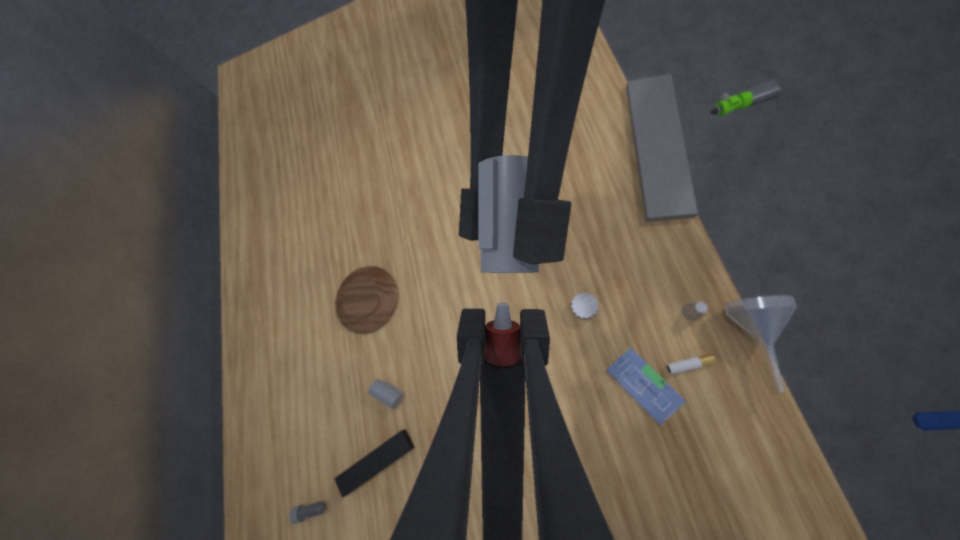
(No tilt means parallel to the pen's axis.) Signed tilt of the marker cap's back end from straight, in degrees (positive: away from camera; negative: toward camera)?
+14°
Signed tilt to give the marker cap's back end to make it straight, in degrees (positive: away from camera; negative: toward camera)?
-14°
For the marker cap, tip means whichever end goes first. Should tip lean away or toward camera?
away
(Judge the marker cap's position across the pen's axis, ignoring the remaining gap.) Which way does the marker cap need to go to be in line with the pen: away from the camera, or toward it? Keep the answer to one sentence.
It needs to go away from the camera.
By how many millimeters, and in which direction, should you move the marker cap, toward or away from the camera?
13.6 mm away from the camera
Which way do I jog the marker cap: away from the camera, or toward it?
away
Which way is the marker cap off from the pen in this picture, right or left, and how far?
Right, 2.5 mm
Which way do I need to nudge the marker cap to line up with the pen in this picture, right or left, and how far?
Left, 2.5 mm
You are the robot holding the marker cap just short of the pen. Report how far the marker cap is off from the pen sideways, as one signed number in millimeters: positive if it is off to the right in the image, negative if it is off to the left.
+2.5 mm
